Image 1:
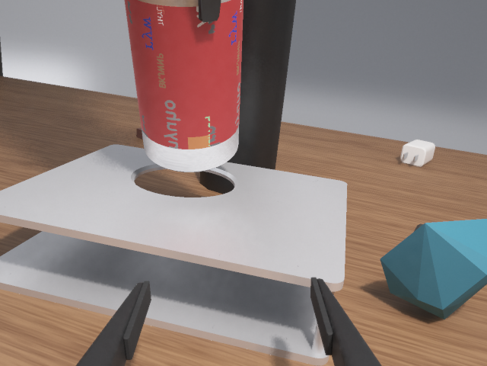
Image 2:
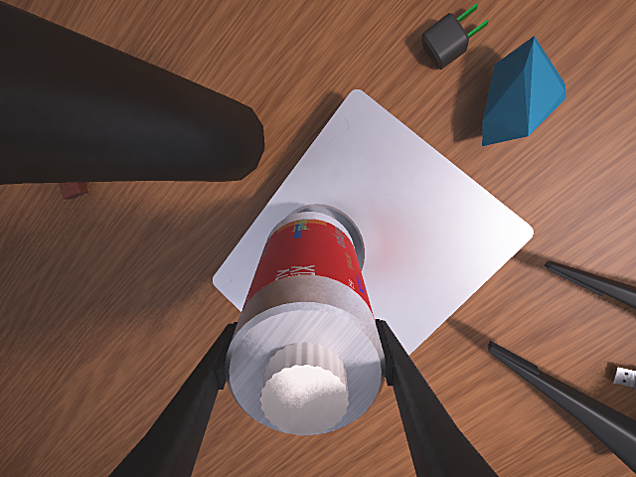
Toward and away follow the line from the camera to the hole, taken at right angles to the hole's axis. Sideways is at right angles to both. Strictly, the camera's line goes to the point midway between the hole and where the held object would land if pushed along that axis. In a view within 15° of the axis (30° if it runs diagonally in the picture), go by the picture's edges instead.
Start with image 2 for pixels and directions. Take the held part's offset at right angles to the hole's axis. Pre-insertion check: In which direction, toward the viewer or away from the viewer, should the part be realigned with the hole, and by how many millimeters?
Away from the viewer, 3 mm
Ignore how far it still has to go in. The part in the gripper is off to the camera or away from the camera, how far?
To the camera, 3 mm.
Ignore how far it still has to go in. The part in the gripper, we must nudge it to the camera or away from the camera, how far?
Away from the camera, 3 mm.
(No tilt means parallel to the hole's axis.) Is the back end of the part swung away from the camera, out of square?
No
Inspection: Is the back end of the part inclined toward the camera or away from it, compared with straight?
The back end is inclined 9.9° toward the camera.
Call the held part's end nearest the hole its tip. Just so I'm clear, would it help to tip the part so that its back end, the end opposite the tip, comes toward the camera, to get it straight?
No
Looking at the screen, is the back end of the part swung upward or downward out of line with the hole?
downward
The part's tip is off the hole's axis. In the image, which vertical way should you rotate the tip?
Down
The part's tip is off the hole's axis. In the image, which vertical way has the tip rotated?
Up
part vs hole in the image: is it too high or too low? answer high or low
high
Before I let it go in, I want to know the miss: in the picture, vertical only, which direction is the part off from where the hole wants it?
Up
